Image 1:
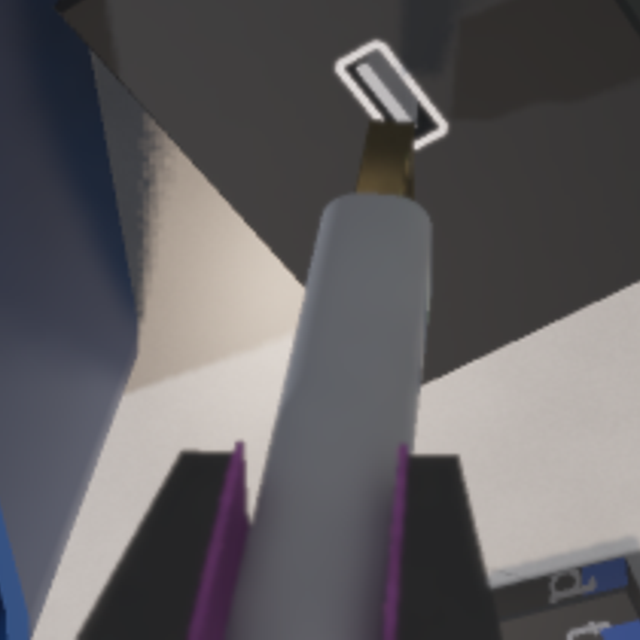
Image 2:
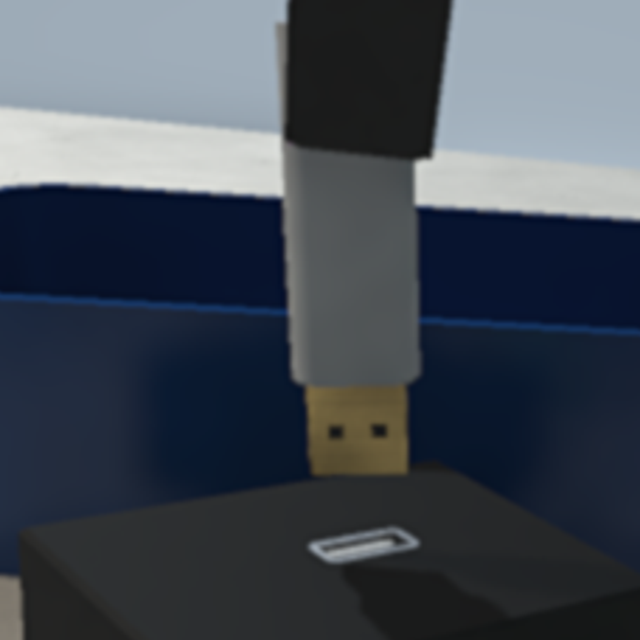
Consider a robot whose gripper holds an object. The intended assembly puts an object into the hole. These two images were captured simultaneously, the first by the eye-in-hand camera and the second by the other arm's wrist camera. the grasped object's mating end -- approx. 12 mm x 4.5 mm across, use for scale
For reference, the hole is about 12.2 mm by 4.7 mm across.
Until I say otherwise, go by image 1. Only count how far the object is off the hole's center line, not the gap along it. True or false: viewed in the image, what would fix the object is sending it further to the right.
False
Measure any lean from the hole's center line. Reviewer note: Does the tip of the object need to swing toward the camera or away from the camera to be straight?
The tip needs to swing 5° away from the camera.
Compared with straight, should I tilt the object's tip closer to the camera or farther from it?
Farther from the camera.
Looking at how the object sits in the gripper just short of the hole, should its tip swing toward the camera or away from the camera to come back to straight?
Its tip should swing 5° away from the camera.
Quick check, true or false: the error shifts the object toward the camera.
False
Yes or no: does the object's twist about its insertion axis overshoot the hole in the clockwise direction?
Yes
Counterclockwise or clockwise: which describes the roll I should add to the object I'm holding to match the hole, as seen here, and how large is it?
Counterclockwise, 34°.
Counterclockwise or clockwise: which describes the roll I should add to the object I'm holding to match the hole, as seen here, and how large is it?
Counterclockwise, 34°.
